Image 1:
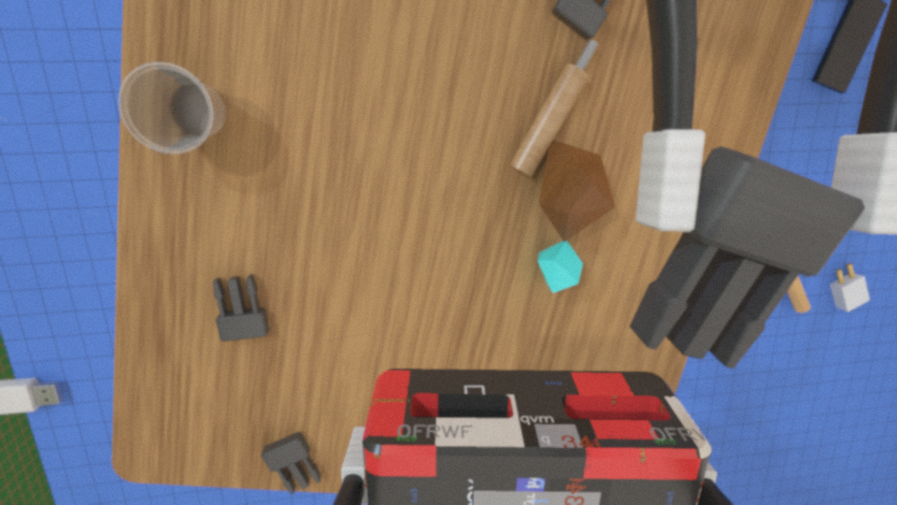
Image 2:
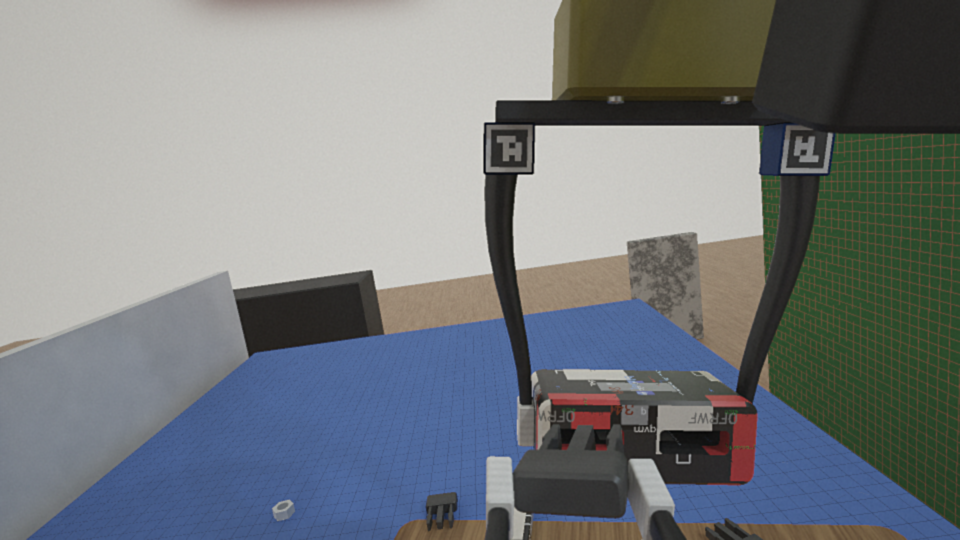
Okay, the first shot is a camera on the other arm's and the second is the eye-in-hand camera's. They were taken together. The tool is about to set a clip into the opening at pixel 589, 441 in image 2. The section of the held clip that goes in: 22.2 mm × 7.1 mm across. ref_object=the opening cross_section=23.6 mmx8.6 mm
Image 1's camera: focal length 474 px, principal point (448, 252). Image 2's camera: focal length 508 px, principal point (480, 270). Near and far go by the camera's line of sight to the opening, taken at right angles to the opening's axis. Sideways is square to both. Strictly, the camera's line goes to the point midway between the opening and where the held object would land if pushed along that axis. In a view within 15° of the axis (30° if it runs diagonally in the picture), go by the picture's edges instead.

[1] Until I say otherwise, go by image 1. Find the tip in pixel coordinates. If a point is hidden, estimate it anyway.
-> (680, 347)
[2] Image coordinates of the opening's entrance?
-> (614, 407)
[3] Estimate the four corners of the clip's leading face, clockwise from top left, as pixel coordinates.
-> (628, 325), (710, 346), (734, 369), (647, 347)
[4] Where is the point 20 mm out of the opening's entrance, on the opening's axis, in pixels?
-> (627, 331)
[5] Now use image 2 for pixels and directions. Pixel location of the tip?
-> (587, 436)
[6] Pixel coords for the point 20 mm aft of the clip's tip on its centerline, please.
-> (576, 466)
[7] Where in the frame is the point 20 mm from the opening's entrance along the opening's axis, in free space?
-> (601, 470)
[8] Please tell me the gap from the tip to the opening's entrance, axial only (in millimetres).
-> 23.8 mm
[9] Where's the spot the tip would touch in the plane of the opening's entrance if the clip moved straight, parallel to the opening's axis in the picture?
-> (573, 406)
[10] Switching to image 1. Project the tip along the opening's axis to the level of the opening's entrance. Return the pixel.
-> (659, 446)
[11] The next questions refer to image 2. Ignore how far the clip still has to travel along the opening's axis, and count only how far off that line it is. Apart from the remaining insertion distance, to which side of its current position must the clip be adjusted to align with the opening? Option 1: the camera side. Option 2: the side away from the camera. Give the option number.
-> 2
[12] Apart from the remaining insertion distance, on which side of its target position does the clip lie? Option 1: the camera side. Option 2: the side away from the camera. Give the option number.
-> 1
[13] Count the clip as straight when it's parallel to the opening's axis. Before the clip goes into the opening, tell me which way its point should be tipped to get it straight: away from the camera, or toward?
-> Toward
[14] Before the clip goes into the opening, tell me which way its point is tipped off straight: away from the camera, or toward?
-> Away
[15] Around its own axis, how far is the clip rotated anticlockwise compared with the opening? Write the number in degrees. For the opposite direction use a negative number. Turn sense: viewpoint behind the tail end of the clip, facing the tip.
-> +8
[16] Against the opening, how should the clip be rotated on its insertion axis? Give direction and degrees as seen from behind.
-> Clockwise 8°
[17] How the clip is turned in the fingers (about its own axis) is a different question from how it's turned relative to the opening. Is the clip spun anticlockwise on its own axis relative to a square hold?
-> Yes
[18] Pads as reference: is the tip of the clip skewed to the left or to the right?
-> Right
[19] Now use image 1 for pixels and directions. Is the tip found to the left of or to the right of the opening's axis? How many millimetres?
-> Right, 10.3 mm
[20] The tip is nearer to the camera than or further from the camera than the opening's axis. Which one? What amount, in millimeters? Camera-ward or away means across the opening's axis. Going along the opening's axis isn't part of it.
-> Nearer, 8.5 mm
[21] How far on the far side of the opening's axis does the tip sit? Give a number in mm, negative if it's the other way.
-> -8.5
